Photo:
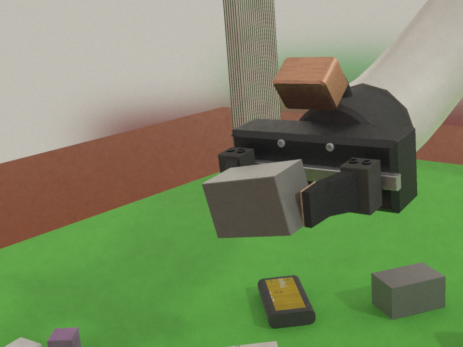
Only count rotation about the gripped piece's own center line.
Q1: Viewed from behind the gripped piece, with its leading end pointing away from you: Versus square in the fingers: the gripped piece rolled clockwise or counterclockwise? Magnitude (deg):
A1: clockwise, 11°

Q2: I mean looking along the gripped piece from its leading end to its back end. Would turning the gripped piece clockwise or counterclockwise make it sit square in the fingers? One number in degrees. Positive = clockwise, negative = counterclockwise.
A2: 11

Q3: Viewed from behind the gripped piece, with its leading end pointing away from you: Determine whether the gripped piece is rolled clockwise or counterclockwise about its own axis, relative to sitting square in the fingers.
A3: clockwise
